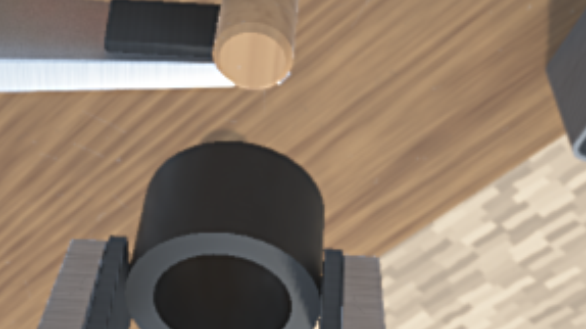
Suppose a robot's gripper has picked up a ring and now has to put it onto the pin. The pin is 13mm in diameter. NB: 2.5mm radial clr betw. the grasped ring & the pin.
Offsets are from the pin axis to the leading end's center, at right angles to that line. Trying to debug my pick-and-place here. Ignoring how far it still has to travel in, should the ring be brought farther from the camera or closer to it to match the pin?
Closer
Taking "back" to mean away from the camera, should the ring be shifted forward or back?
forward
